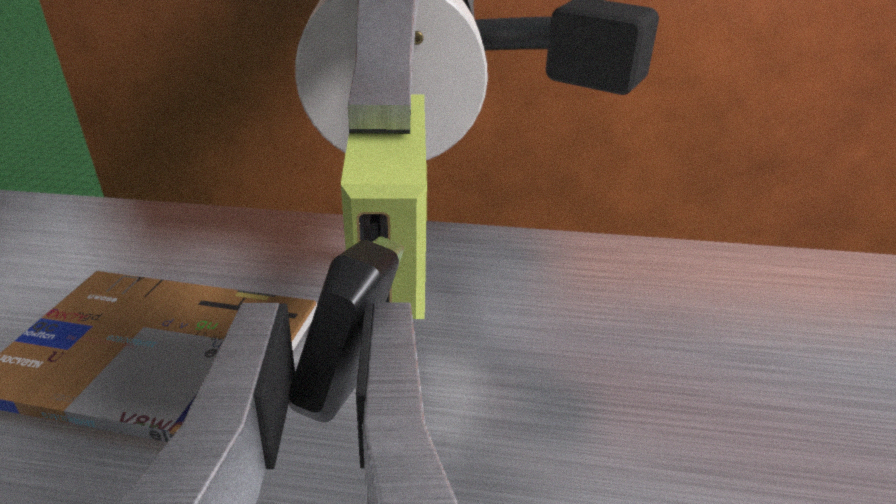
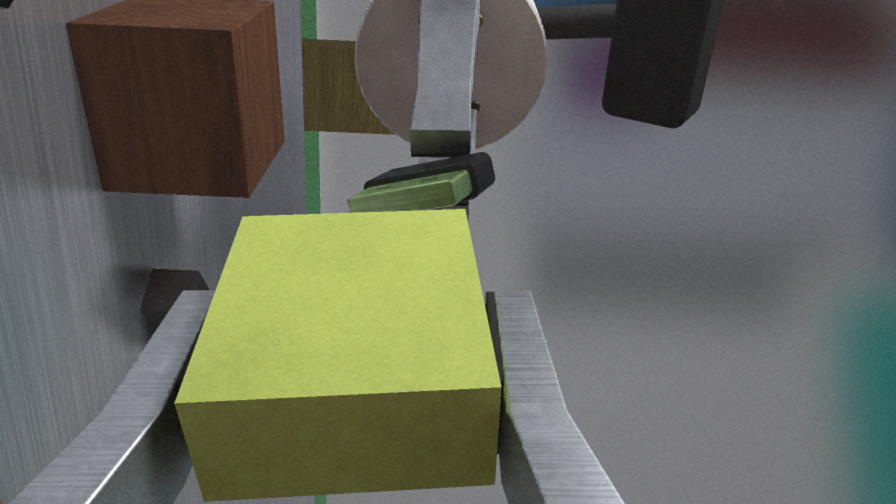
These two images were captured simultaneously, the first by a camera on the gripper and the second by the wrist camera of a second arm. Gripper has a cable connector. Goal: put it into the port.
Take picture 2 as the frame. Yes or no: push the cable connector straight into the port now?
No. Swing the cable connector's tail end 26° left and 11° to the near side, pivoting on its leading end. Twist it 16° counterclockwise, as seen from its tail end. Move the cable connector 8.4 mm left and 1.0 mm to the far side. Then guide it straight in.

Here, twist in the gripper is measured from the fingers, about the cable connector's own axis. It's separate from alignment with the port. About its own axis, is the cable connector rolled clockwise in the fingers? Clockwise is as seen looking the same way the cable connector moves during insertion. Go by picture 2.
yes
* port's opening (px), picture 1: (375, 262)
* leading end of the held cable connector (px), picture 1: (371, 301)
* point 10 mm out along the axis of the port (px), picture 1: (373, 289)
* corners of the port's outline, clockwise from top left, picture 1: (358, 213), (387, 214), (389, 305), (364, 305)
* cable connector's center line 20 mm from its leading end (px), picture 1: (342, 331)
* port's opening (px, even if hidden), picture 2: (360, 260)
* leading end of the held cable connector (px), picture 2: (399, 201)
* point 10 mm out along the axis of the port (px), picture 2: (361, 235)
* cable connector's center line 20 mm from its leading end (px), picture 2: (431, 182)
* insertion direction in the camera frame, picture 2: [0.07, 0.54, -0.84]
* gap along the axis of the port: 23.7 mm
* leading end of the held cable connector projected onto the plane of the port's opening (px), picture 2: (401, 256)
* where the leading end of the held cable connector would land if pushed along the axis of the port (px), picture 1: (376, 234)

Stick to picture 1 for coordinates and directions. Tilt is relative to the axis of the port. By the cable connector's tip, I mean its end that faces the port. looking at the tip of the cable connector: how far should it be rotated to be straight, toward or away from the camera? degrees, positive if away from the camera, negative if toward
-24°

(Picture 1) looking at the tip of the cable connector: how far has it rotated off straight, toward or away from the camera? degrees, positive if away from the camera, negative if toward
+24°

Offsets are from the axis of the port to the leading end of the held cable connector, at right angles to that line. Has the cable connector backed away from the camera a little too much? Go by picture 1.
No

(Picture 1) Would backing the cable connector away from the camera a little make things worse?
No
